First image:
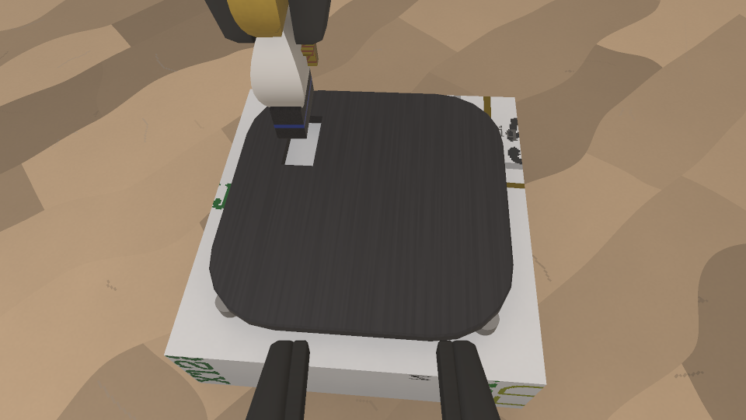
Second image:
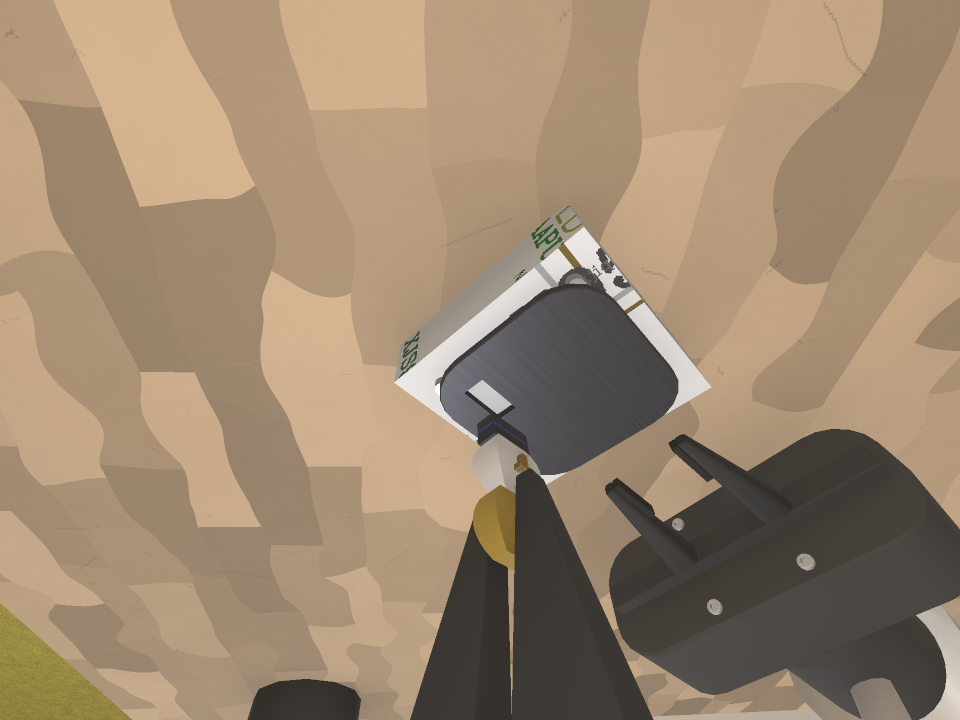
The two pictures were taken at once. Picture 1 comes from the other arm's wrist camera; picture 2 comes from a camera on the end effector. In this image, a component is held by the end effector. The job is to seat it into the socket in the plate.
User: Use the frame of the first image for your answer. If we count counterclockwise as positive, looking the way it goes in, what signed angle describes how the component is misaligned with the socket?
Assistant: 3°
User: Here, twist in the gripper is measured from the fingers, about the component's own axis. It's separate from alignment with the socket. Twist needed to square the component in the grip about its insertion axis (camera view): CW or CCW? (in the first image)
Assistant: CW
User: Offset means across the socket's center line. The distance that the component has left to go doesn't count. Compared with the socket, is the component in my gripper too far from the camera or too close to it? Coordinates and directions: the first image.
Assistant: It's too close to the camera.
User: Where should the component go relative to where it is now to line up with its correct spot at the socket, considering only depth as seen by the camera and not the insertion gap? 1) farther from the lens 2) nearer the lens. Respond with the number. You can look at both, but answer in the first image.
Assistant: 1
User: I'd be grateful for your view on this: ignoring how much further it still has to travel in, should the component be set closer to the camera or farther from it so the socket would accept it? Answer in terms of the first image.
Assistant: farther
